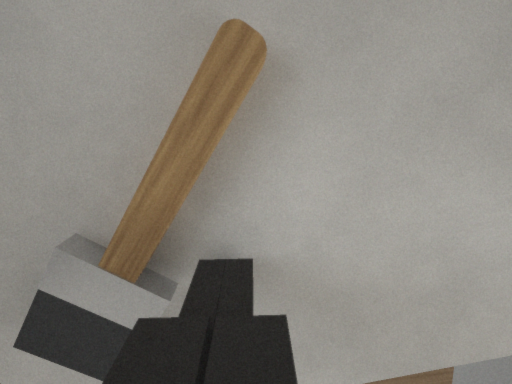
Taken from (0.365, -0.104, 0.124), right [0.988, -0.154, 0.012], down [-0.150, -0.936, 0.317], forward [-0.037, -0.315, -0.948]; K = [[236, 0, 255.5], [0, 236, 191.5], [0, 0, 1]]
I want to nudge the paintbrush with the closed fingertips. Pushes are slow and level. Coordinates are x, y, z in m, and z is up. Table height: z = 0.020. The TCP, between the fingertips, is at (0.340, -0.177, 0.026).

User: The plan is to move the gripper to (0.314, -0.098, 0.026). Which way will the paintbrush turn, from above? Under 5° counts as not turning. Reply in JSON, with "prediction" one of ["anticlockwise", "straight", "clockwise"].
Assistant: {"prediction": "anticlockwise"}
